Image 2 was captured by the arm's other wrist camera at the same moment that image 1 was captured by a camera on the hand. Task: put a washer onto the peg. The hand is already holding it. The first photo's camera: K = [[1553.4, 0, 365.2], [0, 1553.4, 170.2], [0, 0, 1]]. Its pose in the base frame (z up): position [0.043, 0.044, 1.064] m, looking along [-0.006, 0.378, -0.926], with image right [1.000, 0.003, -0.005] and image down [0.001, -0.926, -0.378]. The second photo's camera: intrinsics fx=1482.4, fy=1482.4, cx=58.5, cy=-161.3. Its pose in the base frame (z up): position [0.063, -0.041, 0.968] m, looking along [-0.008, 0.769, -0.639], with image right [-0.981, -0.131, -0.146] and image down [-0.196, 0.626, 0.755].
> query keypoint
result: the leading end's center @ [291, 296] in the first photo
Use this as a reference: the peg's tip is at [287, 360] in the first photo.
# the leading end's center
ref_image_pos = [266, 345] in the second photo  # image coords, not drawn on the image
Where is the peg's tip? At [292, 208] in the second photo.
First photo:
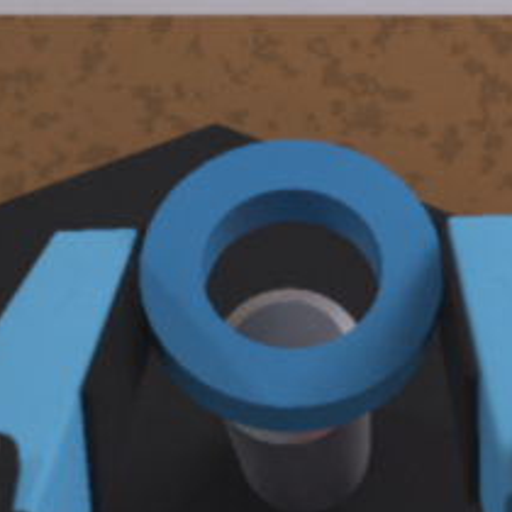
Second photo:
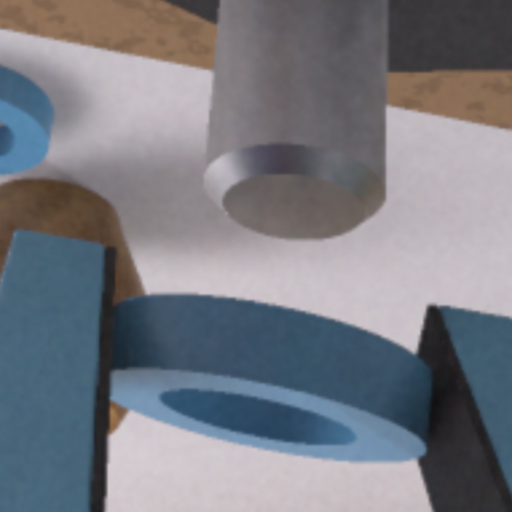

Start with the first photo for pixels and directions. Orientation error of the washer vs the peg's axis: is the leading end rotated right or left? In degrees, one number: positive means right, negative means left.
-4

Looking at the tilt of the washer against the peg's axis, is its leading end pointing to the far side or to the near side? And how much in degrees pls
near side, 9 degrees

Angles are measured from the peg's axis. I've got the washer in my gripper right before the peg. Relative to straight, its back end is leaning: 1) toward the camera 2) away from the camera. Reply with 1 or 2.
2

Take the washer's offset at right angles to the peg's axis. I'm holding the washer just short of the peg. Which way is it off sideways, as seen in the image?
Right.

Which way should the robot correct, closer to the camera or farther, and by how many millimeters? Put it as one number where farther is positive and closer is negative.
-3 mm
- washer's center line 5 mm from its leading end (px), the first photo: [292, 273]
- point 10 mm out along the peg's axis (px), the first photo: [282, 334]
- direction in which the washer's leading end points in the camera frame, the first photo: [-0.04, 0.53, 0.85]
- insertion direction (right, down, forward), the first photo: [0.00, 0.38, 0.93]
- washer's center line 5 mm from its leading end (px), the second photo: [259, 400]
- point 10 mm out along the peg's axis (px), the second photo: [287, 307]
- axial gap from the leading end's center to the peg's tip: 13 mm
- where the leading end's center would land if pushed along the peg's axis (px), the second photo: [274, 220]
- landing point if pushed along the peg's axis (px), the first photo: [297, 331]

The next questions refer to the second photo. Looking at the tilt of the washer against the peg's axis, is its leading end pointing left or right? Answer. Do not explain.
right
